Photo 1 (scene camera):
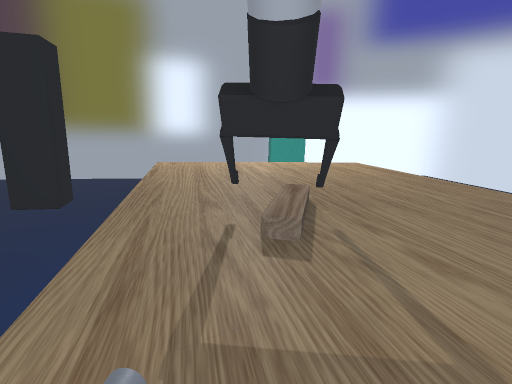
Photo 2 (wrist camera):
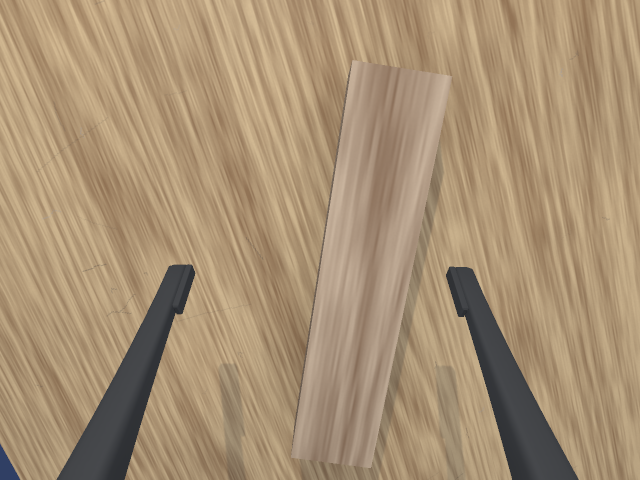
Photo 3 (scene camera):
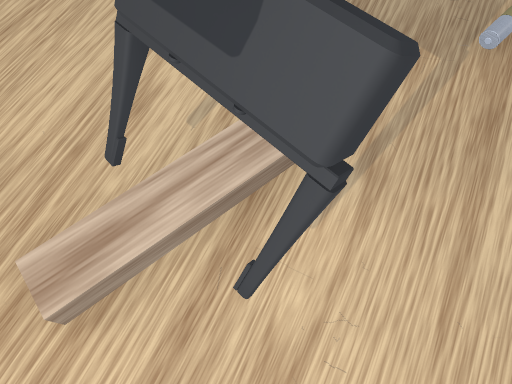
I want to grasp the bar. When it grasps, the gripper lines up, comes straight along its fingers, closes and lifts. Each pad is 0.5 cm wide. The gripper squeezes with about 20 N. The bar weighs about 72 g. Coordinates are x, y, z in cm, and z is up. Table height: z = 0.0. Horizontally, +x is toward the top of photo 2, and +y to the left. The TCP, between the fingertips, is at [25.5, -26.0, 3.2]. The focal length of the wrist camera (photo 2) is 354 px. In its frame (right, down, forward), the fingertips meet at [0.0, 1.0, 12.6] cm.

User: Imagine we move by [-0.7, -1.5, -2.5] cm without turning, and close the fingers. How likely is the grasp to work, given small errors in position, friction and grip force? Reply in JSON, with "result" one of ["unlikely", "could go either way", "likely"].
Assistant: {"result": "likely"}

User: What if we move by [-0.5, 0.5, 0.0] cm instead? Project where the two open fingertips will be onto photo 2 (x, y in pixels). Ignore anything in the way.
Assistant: [180, 281] and [431, 284]

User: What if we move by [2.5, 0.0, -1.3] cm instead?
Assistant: [202, 196] and [439, 198]

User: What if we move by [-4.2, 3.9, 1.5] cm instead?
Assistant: [71, 398] and [337, 401]

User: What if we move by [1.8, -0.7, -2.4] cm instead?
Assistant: [228, 211] and [445, 212]

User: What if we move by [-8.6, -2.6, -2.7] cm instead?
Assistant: [281, 426] and [469, 428]
